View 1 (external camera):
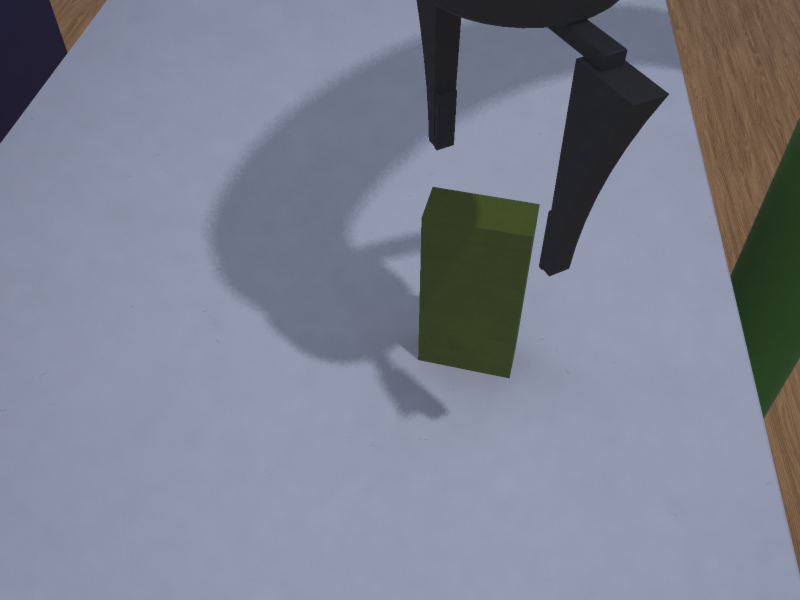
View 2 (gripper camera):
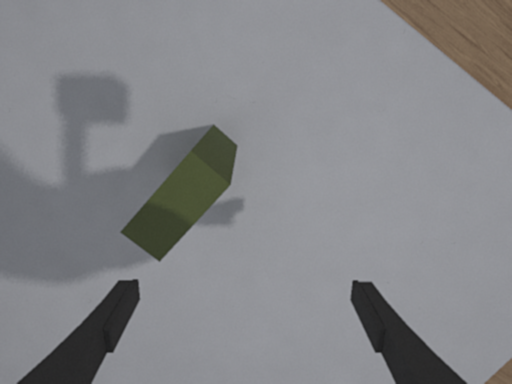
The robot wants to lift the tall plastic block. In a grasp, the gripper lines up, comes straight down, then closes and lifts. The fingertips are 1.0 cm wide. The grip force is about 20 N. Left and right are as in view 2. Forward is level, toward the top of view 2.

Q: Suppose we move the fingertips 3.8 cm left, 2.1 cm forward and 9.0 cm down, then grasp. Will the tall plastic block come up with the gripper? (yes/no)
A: yes

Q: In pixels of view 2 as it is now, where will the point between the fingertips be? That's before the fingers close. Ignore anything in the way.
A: (186, 181)

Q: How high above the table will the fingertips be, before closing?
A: 6.9 cm
